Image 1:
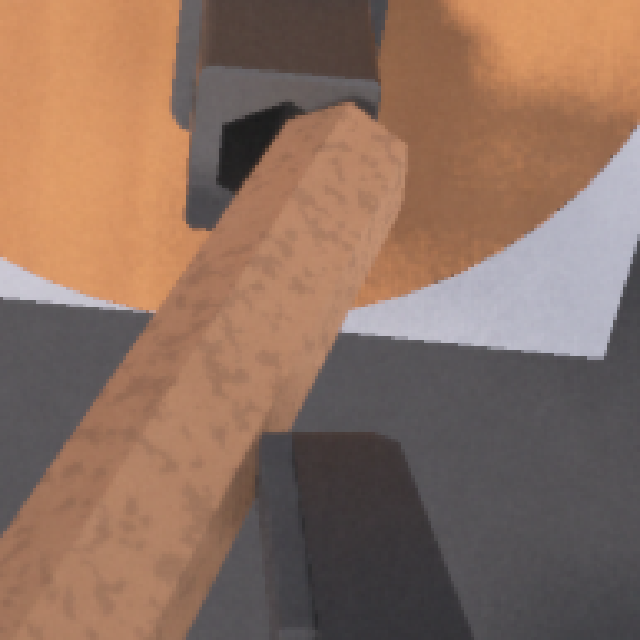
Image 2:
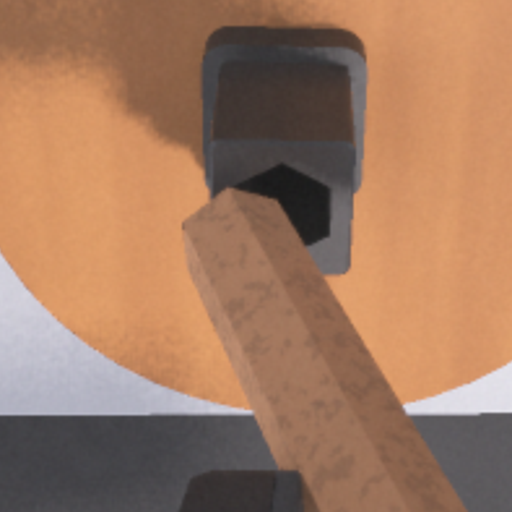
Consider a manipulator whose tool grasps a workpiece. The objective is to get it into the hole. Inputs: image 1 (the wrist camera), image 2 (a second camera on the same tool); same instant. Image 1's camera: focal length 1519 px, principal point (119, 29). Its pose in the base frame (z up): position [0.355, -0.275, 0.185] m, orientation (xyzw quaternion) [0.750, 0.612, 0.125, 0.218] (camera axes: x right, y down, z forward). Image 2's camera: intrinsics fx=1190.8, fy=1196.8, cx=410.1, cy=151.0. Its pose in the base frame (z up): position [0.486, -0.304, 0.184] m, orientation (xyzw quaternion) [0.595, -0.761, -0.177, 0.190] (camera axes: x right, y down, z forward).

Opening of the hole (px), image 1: (280, 160)
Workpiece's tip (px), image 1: (344, 163)
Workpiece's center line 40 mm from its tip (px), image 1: (151, 491)
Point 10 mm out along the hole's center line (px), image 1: (282, 232)
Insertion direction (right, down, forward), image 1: [0.08, -0.48, 0.87]
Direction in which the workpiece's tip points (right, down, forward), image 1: [0.40, -0.41, 0.82]
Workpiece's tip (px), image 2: (231, 234)
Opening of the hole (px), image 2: (281, 211)
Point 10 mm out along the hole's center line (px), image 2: (280, 268)
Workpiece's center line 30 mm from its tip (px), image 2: (338, 433)
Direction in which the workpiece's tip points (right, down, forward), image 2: [-0.40, -0.48, 0.78]
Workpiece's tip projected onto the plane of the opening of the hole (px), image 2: (232, 224)
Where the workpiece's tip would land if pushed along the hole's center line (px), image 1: (343, 150)

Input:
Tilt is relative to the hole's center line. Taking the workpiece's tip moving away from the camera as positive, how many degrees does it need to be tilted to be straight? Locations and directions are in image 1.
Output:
-4°

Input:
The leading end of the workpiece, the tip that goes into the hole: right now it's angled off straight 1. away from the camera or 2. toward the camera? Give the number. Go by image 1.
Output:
1

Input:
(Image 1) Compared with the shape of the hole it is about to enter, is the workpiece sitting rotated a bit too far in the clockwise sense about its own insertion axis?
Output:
No

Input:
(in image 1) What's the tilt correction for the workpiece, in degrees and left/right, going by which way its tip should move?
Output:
19° left

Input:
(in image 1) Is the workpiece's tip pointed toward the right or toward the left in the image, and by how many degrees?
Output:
Toward the right, 19°

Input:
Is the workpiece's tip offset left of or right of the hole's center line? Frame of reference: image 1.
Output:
Right

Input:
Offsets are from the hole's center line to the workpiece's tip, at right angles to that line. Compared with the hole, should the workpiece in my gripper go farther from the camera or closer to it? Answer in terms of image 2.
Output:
It should go closer to the camera.
